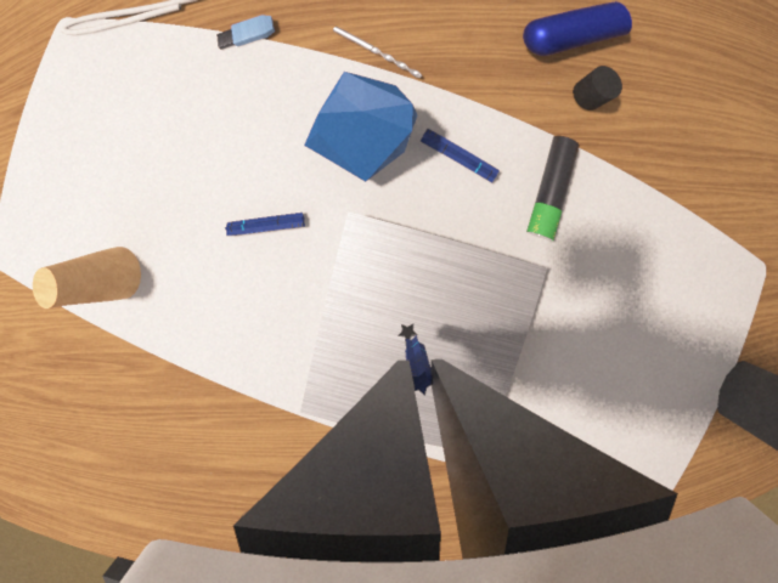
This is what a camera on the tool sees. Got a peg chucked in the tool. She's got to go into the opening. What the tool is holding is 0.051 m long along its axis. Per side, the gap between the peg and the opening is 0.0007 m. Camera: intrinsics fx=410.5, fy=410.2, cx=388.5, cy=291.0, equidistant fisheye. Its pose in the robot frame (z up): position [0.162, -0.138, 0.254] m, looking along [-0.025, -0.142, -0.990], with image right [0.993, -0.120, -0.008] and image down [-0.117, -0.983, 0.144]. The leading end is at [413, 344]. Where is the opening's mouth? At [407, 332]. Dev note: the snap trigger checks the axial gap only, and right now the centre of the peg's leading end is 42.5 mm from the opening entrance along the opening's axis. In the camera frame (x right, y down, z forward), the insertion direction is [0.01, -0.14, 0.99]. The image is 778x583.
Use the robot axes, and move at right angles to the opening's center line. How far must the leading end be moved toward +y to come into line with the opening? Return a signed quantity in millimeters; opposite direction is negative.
-4
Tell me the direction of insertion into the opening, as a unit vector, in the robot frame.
[0.00, 0.00, -1.00]
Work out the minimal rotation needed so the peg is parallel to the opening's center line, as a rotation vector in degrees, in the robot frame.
[0, 0, 0]
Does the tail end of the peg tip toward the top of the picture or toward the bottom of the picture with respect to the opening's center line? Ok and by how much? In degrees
0 degrees
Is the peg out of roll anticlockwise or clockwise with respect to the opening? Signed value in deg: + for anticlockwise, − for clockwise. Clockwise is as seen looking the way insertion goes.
16
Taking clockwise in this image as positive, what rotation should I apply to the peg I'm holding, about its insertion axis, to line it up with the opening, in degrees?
+16°
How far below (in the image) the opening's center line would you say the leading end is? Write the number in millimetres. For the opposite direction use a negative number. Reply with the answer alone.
-4
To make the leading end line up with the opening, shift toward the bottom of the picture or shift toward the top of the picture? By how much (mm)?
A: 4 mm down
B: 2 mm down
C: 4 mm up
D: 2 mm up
A
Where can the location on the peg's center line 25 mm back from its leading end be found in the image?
[416, 360]
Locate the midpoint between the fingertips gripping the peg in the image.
[419, 371]
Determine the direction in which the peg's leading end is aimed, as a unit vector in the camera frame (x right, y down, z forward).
[0.01, -0.14, 0.99]
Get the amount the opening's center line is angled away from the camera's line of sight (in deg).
14
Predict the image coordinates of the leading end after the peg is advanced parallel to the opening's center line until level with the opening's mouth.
[409, 324]
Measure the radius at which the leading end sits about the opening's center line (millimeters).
5
